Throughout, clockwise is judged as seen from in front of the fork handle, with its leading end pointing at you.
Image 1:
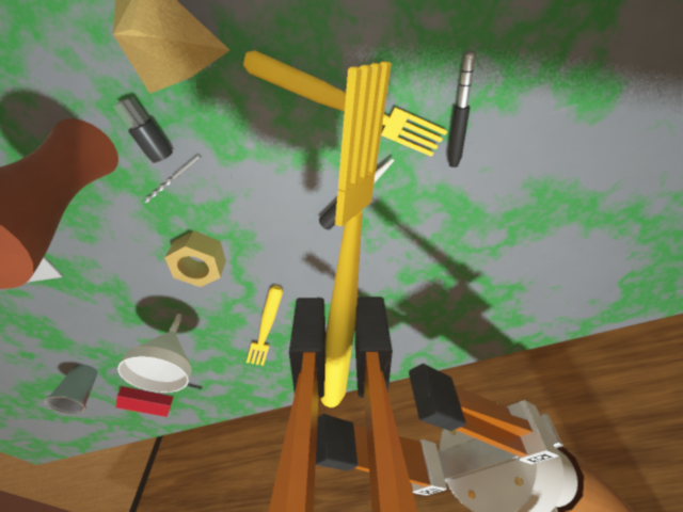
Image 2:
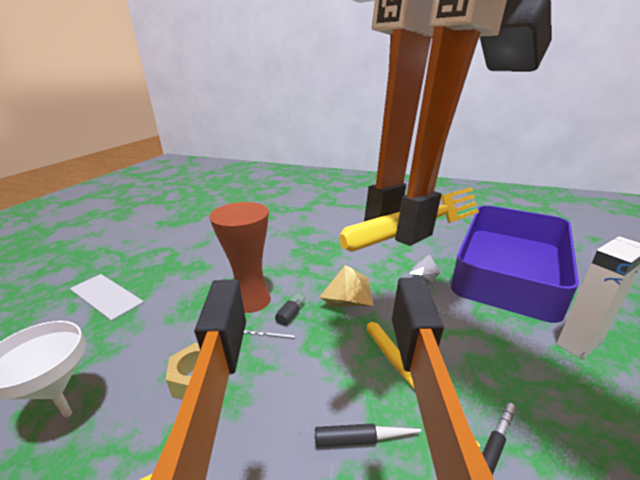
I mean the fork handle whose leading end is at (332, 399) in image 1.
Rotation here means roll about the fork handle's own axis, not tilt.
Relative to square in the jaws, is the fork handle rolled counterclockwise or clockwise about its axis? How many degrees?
30° counterclockwise
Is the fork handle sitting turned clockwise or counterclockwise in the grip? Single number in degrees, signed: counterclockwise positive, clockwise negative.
30
